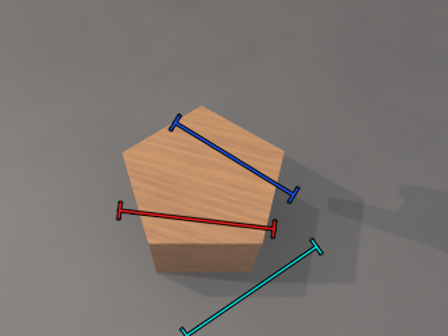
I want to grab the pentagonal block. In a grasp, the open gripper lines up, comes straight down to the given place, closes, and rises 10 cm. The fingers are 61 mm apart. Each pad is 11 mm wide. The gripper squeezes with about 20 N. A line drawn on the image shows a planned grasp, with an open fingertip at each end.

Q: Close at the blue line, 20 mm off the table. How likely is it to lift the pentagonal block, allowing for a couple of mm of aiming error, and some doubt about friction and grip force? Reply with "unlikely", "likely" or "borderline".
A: likely
